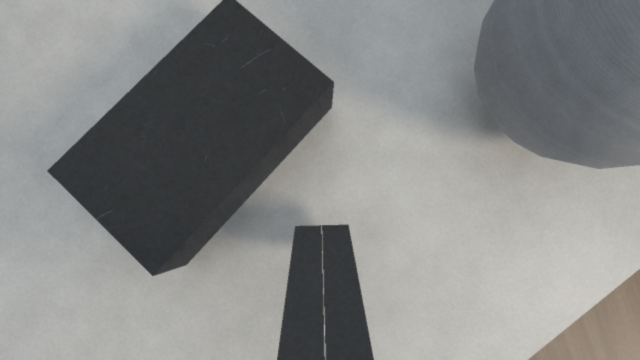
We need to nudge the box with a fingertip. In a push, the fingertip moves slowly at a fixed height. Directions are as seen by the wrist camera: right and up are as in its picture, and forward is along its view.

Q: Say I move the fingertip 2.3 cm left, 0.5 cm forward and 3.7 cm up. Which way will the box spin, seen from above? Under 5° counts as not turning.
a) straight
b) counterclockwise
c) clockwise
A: b

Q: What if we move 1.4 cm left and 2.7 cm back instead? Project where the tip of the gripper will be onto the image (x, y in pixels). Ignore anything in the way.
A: [270, 260]

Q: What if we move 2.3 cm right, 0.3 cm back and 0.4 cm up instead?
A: [388, 229]
